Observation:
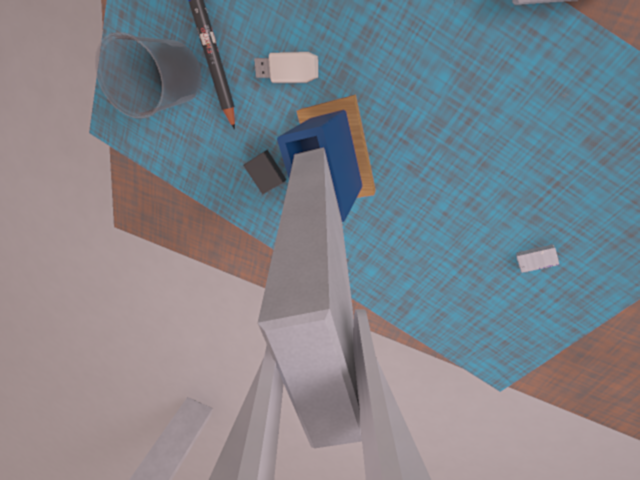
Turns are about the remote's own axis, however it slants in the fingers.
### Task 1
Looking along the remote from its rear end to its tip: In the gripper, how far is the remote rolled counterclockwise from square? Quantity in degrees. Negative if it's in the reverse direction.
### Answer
14
